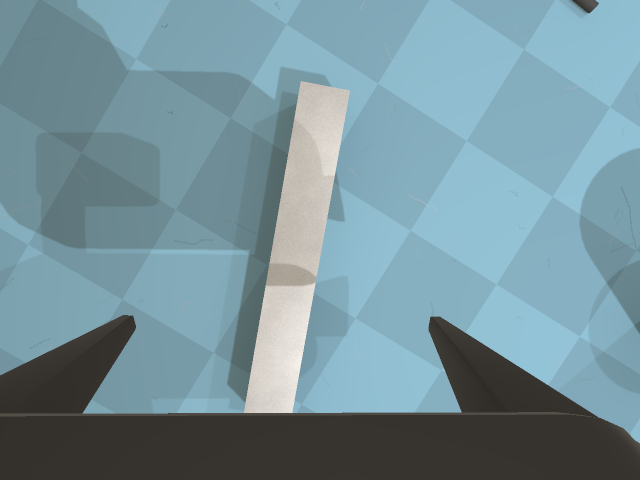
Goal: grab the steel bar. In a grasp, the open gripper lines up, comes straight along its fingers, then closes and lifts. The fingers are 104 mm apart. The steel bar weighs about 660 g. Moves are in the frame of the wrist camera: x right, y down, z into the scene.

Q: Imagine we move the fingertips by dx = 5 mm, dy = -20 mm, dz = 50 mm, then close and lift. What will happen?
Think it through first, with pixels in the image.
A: Open fingertips: (201, 257) and (405, 259)
Their height above the table: 8 mm
Way in: clear.
The fingers overlap it by 16 mm from their tips.
Width at the pads: 24 mm
Once gripped, the pads press on it about 10° from head-on.
Weight: about 660 g
Center of mass: (295, 263)
The pads can hold that.
Answer: It's held firmly, and lifts cleanly.

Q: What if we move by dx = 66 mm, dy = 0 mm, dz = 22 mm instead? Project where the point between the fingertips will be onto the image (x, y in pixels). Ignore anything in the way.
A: (444, 308)

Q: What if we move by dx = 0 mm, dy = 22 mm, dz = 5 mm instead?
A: (285, 378)

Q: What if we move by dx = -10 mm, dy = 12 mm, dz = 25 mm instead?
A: (266, 335)

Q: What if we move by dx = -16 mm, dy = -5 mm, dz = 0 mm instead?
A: (239, 307)
